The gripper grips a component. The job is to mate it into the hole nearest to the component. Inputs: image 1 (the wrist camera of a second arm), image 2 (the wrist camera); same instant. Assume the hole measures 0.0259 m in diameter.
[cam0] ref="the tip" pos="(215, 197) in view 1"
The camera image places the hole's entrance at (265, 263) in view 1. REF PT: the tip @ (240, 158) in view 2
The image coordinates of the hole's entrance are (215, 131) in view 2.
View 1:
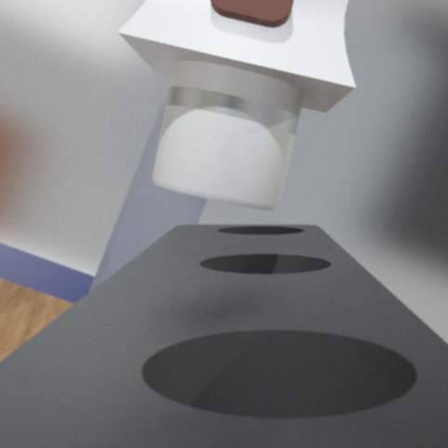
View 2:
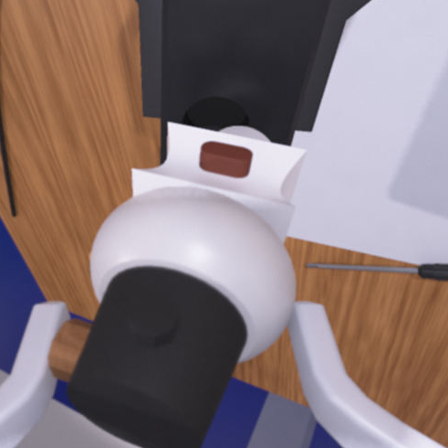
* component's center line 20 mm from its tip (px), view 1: (236, 95)
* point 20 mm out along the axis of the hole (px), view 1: (265, 159)
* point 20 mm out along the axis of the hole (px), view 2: (212, 159)
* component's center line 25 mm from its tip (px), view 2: (223, 199)
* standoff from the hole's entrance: 13 mm
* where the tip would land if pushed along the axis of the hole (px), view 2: (240, 141)
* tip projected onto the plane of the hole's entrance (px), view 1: (215, 260)
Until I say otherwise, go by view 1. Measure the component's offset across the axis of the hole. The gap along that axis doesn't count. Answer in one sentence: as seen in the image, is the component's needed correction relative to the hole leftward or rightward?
Its needed correction is rightward.
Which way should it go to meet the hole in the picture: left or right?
Right
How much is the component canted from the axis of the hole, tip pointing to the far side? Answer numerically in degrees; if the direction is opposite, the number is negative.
-1
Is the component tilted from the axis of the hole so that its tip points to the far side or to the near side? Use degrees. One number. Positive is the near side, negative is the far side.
+1
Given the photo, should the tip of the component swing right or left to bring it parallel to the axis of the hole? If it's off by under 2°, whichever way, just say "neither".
right
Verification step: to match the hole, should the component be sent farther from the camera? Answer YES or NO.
NO
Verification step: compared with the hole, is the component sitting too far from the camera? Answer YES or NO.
YES
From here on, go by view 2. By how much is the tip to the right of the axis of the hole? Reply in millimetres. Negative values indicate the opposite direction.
+10
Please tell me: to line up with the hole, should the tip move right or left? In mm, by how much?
10 mm left
